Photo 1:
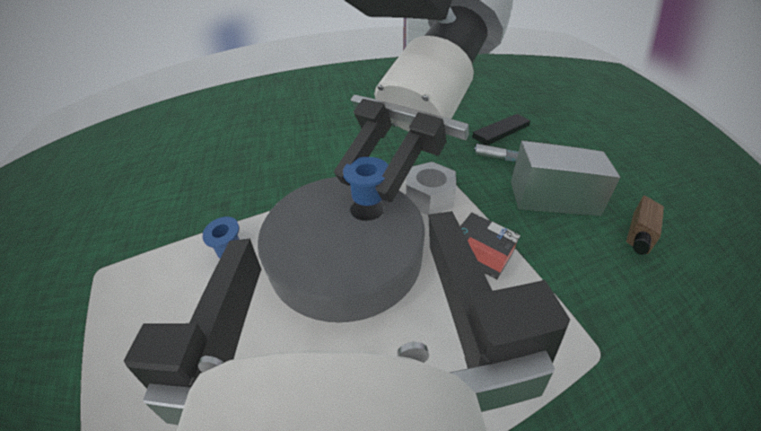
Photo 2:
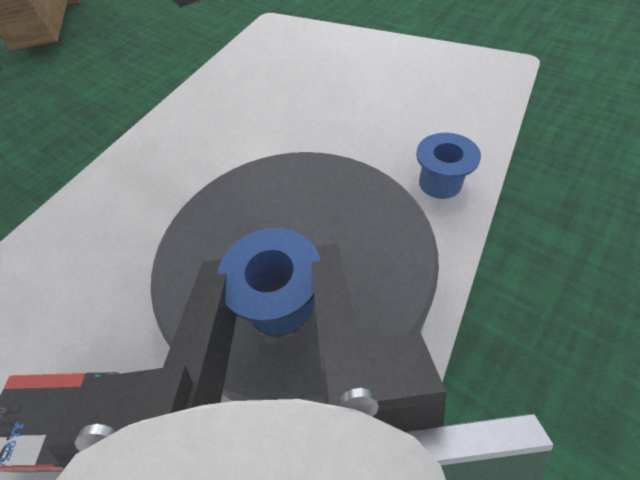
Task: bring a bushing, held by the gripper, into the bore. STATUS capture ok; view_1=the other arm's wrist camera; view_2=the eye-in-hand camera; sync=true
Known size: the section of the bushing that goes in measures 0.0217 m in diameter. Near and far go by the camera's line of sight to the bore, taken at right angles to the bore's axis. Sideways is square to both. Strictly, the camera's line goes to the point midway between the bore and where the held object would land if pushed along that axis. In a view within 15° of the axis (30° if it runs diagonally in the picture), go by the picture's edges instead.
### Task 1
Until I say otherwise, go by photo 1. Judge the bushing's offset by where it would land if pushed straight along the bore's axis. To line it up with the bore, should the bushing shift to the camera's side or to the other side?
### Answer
the camera's side

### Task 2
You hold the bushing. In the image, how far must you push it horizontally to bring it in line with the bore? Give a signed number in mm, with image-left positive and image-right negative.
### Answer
+1.1 mm

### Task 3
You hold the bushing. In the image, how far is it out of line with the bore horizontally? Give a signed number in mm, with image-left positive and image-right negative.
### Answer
-1.1 mm
